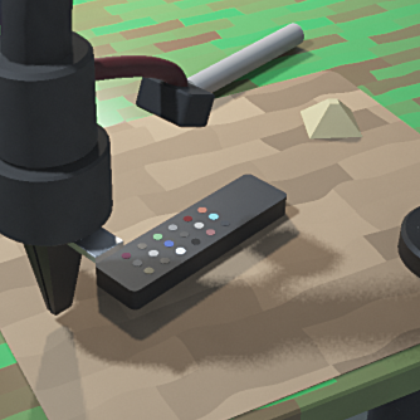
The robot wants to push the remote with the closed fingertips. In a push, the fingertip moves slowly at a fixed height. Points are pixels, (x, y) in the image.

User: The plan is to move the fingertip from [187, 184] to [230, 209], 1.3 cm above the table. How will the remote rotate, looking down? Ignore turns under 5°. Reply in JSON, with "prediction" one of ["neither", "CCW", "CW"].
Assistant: {"prediction": "CW"}
